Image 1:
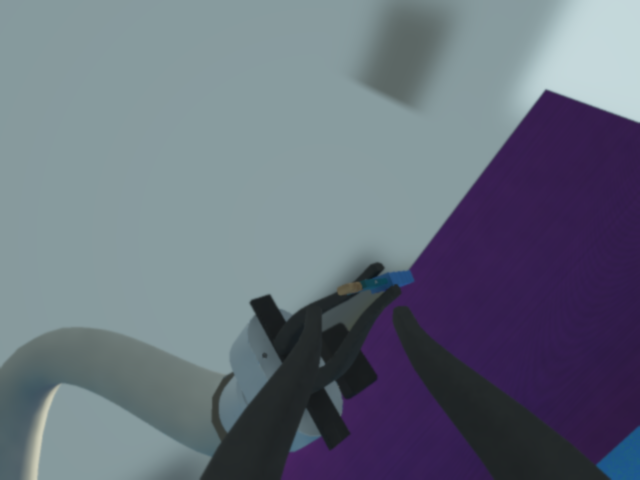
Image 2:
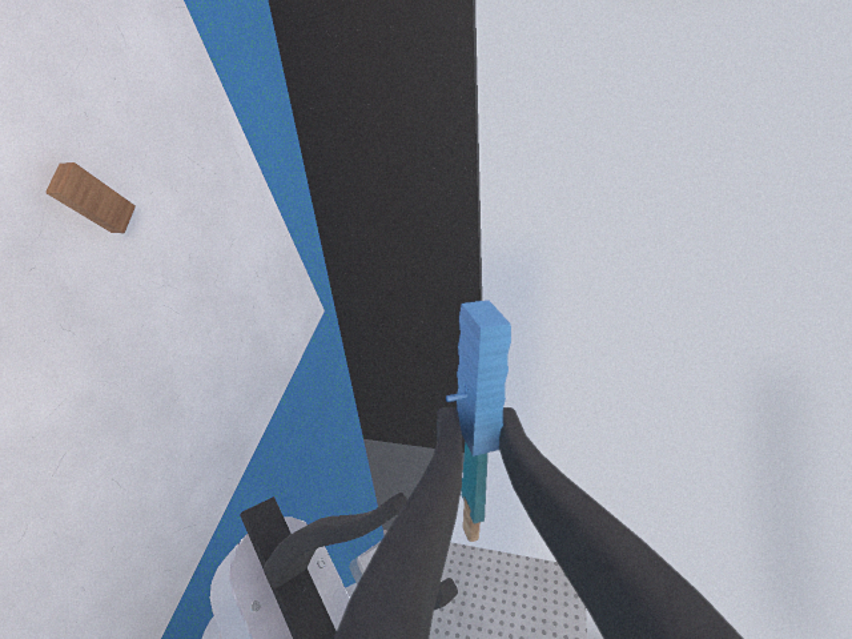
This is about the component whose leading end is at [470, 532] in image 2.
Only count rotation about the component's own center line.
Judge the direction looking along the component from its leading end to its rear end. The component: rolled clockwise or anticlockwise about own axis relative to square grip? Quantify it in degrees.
16° clockwise
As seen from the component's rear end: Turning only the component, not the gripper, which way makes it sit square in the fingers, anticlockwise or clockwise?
Clockwise
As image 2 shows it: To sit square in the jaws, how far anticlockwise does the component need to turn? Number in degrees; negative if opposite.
-16
